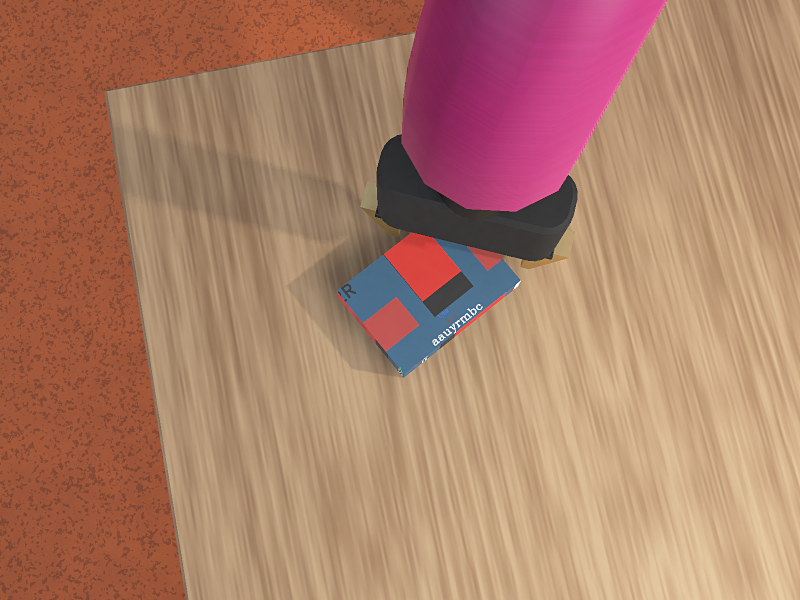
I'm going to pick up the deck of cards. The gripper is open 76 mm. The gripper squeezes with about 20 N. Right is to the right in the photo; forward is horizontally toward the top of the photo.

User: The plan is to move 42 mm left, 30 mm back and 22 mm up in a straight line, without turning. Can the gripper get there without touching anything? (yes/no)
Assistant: no
